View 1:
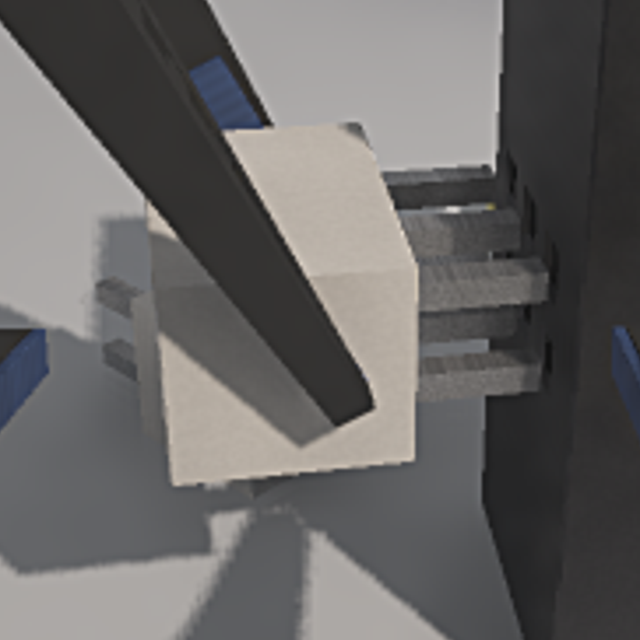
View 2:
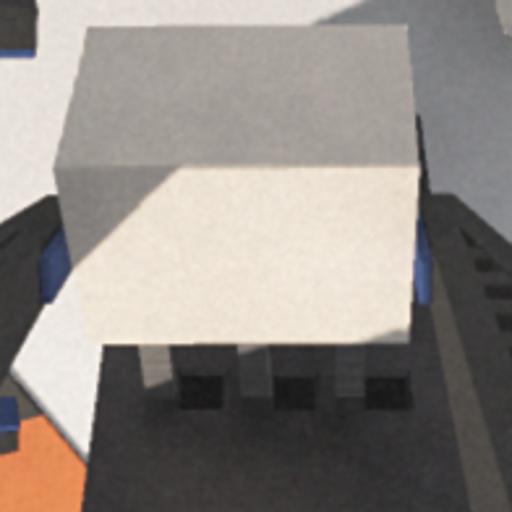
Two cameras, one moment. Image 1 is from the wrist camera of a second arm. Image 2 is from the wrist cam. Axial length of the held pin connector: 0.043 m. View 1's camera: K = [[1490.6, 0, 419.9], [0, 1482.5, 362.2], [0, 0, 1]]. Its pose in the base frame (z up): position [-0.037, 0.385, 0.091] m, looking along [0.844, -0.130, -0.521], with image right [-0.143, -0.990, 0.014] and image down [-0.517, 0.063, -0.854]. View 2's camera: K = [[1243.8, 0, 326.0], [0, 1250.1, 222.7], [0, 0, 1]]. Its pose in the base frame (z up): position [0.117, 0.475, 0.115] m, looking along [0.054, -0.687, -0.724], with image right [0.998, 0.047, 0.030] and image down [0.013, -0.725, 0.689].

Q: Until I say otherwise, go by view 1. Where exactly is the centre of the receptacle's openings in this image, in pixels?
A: [526, 265]
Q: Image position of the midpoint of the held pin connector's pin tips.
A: [513, 273]
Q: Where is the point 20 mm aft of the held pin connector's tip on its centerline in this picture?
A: [348, 286]
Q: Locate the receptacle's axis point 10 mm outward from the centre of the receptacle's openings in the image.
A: [446, 270]
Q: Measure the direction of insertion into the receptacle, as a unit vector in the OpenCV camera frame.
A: [0.99, -0.06, 0.13]
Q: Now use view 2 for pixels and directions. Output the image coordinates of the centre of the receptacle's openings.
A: [293, 353]
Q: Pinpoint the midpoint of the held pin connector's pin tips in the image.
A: [257, 350]
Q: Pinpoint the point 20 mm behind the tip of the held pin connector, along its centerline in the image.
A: [251, 240]
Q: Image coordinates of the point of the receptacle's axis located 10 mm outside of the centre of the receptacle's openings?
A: [295, 302]
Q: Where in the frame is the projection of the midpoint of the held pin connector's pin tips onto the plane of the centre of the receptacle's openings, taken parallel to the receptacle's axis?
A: [257, 363]
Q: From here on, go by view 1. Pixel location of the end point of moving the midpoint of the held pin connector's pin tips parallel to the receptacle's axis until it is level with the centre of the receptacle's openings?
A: [535, 271]
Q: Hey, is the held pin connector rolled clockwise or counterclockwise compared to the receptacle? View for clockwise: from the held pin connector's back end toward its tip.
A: clockwise
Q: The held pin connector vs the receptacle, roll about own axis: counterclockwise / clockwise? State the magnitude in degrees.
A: 2° clockwise
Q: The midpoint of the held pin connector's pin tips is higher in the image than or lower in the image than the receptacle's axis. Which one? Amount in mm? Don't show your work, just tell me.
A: 0.8 mm lower
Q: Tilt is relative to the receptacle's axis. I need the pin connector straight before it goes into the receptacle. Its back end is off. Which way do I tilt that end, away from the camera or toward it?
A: Away from the camera.
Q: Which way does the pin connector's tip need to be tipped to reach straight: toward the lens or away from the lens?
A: Toward the lens, by 2°.
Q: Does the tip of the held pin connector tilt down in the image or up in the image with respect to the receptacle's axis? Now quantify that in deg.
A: 1° up
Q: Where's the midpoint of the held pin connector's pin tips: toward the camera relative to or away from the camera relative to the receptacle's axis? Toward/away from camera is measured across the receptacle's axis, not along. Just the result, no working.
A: toward
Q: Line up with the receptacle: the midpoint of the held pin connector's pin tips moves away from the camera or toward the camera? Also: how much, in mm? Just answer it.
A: 5.0 mm away
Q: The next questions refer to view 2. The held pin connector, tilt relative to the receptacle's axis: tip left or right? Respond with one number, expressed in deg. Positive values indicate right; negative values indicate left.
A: 3
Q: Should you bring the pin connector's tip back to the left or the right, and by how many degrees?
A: The left, 3°
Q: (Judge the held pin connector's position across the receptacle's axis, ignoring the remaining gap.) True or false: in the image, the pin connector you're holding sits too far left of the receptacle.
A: True
